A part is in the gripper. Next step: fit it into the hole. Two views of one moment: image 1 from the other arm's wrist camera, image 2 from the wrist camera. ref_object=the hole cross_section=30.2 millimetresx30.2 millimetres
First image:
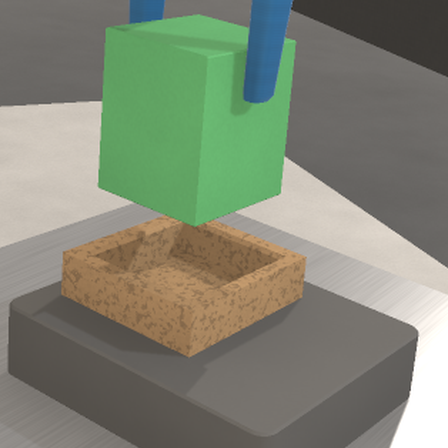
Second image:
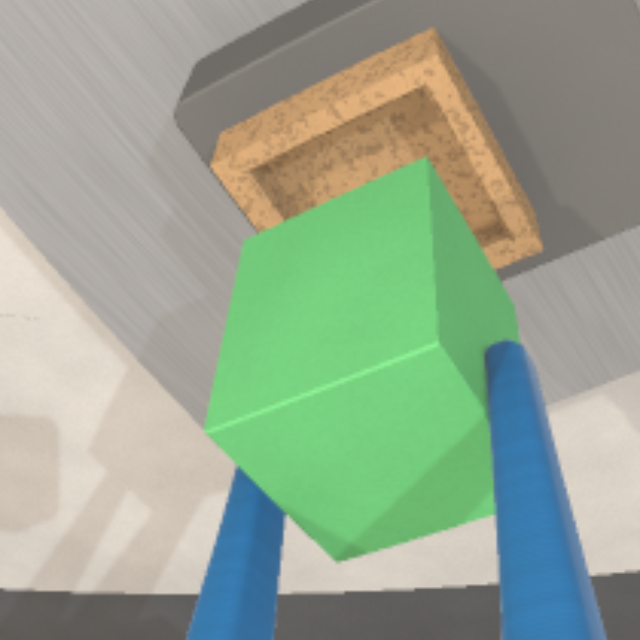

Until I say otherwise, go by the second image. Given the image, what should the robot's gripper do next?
It's lined up and straight, so push it straight in.

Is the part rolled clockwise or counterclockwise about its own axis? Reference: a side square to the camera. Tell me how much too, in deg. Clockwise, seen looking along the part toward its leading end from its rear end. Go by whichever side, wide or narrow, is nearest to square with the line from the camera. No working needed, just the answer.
Counterclockwise, 29°

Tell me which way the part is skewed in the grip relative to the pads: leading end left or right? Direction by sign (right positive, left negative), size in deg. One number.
0
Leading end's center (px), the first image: [191, 191]
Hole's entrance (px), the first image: [188, 254]
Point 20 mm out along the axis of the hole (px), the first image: [194, 172]
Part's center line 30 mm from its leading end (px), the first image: [200, 63]
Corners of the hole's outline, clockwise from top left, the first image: [91, 252], [185, 217], [280, 256], [191, 297]
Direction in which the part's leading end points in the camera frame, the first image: [-0.12, 0.96, 0.27]
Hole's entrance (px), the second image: [381, 208]
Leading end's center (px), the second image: [382, 272]
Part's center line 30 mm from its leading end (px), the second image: [380, 427]
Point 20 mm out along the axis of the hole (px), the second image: [380, 288]
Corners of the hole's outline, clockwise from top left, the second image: [248, 175], [423, 91], [508, 240], [346, 308]
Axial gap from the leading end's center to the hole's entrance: 15.6 mm
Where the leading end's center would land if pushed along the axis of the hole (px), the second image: [383, 211]
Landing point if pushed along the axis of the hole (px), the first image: [186, 255]

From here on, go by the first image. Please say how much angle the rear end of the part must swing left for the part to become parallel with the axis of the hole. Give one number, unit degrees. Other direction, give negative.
0
